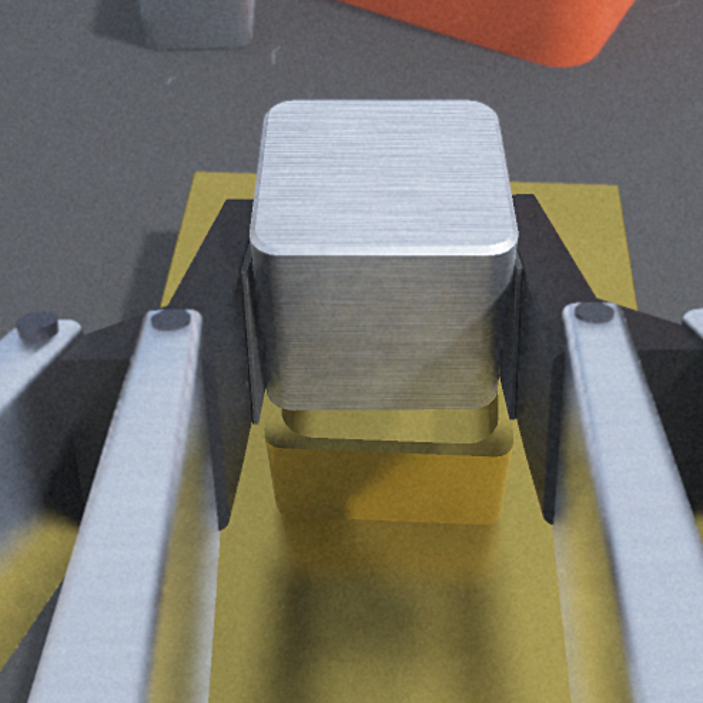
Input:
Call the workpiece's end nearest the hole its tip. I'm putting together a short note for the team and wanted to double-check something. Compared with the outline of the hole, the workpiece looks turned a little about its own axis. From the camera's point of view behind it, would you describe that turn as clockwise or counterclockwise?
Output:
Counterclockwise
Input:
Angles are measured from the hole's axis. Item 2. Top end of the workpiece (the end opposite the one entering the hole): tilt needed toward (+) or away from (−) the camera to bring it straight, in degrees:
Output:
5°
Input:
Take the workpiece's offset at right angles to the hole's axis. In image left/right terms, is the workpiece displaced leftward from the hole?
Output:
Yes
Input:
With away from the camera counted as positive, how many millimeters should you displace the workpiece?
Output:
11 mm
